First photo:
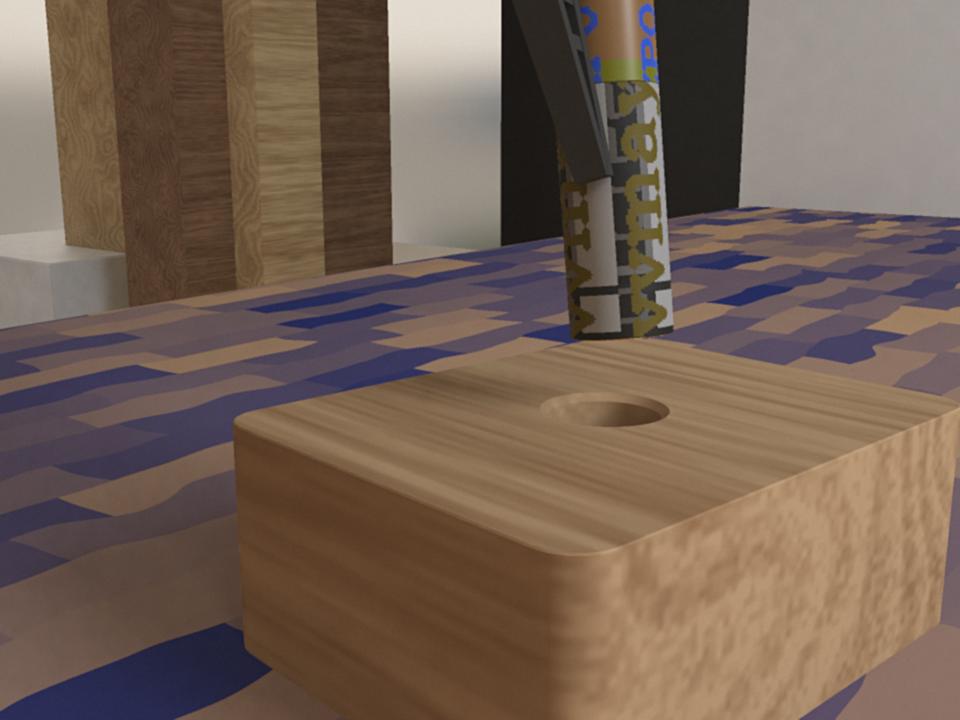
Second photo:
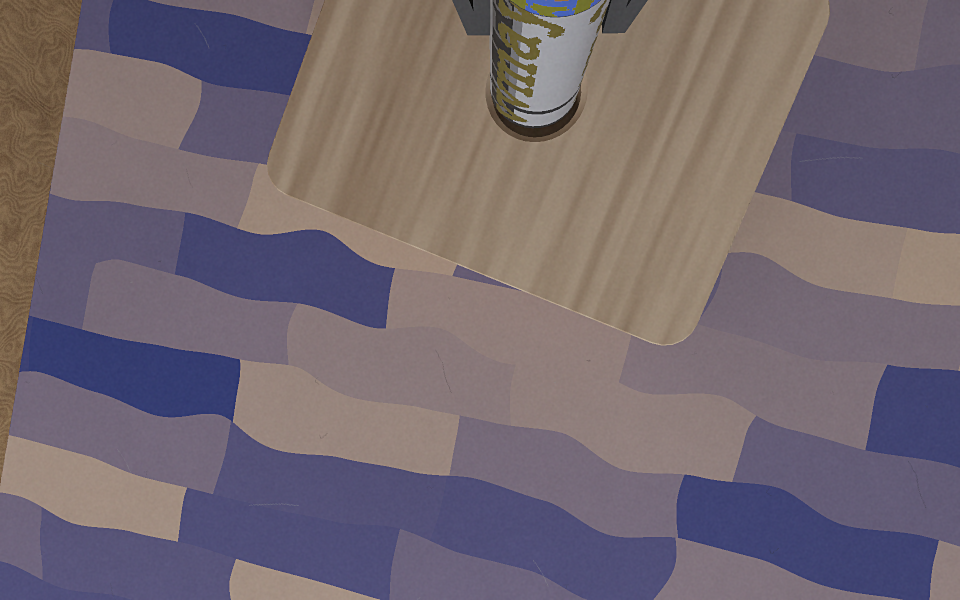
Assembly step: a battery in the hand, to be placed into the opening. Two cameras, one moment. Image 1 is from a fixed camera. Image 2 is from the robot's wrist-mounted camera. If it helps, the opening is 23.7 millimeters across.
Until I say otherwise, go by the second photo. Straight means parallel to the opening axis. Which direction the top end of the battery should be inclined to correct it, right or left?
It should be inclined to the left.
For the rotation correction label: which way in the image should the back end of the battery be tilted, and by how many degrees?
Left, 6°
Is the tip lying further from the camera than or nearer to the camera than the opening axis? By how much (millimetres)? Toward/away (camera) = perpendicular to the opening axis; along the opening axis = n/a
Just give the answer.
3.4 mm nearer
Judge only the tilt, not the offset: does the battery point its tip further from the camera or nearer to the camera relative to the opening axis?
nearer
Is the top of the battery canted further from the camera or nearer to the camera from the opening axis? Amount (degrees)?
7° further
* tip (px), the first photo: [621, 336]
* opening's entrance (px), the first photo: [604, 408]
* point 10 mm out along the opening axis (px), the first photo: [605, 362]
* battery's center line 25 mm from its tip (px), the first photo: [613, 213]
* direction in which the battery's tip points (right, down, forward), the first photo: [0.08, 0.99, 0.09]
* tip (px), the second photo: [533, 86]
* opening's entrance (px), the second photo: [536, 90]
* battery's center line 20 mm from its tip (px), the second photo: [540, 45]
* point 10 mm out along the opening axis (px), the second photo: [535, 79]
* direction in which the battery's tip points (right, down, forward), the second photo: [0.02, 0.09, 1.00]
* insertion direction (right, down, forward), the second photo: [0.11, -0.04, 0.99]
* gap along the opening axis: 15.8 mm
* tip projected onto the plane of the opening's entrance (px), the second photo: [535, 103]
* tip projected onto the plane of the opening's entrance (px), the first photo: [619, 410]
